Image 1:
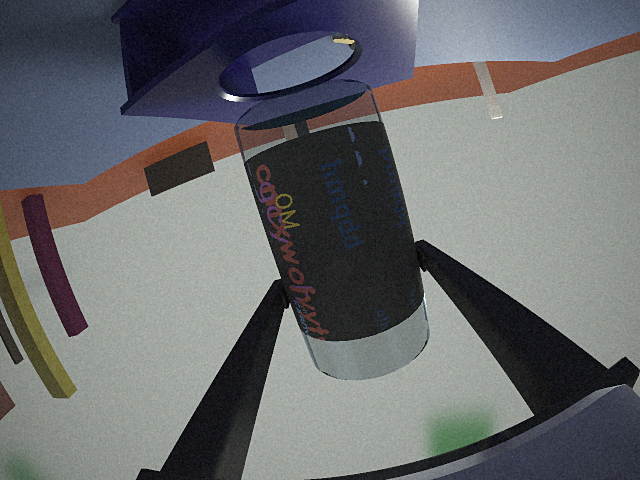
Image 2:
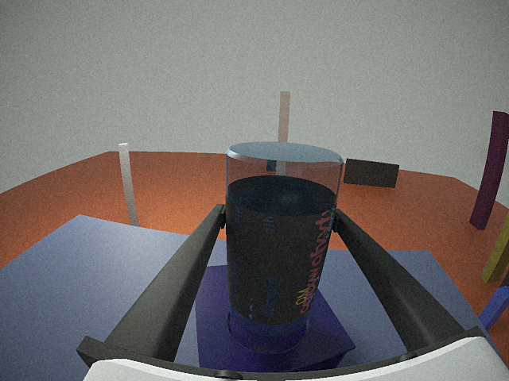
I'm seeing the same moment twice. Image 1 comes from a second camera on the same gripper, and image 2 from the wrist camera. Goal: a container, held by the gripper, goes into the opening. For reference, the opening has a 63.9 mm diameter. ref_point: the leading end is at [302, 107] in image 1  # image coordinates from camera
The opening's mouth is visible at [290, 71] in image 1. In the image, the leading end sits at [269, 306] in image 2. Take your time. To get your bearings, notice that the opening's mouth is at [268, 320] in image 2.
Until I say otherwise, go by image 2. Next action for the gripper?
It's lined up and straight, so guide it straight in.
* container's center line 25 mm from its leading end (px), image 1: [318, 159]
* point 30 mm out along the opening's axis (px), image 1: [308, 131]
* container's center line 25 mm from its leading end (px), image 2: [272, 283]
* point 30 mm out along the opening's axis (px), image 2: [271, 296]
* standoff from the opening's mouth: 1.85 cm
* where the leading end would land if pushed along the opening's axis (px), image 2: [267, 320]
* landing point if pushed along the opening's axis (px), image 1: [291, 71]
